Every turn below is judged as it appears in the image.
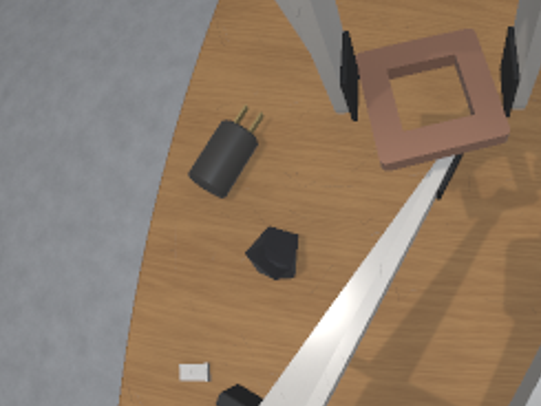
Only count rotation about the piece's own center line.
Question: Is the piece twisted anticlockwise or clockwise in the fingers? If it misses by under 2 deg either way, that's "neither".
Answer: anticlockwise

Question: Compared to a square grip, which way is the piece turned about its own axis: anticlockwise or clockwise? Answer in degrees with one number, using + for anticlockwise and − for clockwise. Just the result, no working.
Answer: 13
